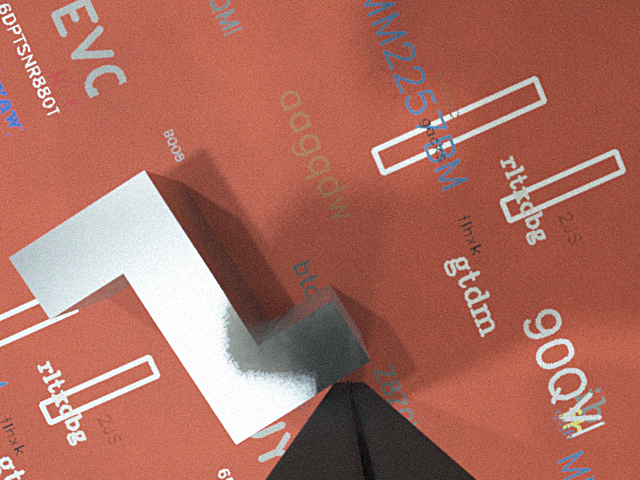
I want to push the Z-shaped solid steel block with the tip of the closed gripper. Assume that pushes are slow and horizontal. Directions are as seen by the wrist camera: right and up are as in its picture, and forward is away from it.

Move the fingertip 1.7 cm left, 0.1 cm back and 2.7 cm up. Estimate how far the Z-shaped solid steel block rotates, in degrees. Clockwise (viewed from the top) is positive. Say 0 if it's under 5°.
-14
